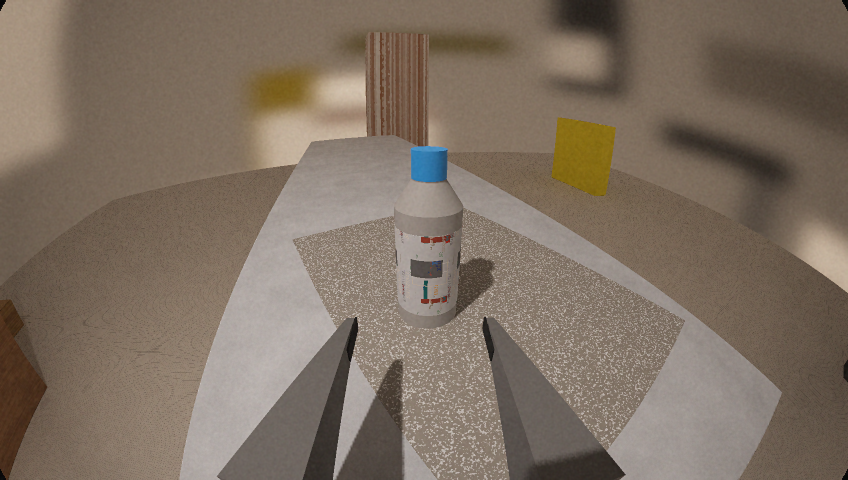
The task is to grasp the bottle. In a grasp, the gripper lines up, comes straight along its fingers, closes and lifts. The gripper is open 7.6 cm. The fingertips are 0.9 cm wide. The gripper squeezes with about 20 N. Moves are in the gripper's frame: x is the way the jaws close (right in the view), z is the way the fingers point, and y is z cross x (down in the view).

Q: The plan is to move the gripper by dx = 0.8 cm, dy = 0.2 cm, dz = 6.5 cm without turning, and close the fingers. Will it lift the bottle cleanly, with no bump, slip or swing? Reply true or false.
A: false

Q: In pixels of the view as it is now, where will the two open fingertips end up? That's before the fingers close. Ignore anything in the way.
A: (382, 270) and (478, 270)
